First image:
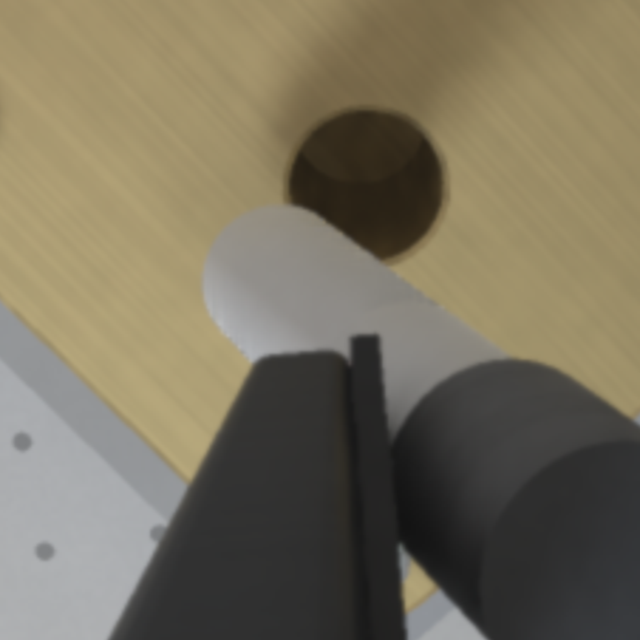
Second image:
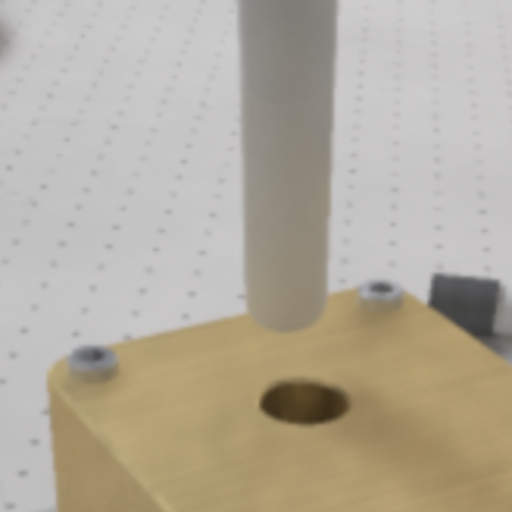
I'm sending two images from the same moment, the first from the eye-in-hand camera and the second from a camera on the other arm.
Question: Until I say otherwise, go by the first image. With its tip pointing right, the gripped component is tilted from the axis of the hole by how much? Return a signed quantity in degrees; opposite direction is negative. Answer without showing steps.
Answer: -15
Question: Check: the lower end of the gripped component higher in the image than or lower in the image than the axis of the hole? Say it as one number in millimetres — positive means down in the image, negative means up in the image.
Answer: 3.8
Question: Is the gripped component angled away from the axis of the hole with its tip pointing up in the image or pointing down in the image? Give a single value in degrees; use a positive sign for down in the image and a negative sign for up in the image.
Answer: 1
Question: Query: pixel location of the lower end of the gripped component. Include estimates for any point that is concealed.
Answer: (272, 275)
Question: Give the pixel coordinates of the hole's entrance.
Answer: (366, 188)
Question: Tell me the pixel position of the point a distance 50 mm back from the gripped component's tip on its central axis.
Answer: (550, 519)
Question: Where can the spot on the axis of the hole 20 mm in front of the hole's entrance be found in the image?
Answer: (374, 262)
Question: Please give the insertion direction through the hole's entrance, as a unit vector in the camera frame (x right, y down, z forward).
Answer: [0.00, -0.29, 0.96]
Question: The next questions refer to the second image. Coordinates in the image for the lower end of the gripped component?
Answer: (285, 307)
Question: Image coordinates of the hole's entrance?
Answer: (303, 400)
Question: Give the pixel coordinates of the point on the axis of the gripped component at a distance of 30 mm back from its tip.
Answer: (287, 55)
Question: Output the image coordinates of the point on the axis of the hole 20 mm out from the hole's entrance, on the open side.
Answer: (313, 227)
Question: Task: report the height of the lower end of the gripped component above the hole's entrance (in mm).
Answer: 7.9 mm
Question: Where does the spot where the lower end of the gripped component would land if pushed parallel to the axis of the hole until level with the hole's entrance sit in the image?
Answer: (283, 371)
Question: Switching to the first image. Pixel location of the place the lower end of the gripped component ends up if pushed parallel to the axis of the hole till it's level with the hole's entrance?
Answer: (273, 245)
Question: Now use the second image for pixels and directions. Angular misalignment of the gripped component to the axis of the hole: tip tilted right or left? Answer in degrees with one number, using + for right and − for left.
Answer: 2
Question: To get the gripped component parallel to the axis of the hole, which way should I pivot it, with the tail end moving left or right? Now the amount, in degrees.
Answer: Right, 2 deg
